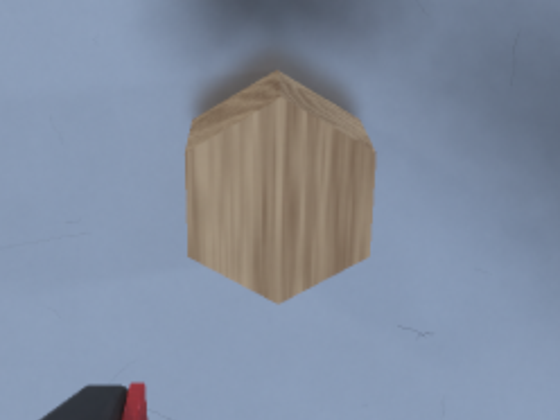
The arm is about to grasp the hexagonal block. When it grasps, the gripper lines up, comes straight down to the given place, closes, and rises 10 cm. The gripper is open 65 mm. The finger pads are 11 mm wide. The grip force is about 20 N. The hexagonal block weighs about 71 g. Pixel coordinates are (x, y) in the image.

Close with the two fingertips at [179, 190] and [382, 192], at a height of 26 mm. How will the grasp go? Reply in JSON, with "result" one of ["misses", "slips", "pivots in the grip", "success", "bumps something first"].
{"result": "success"}
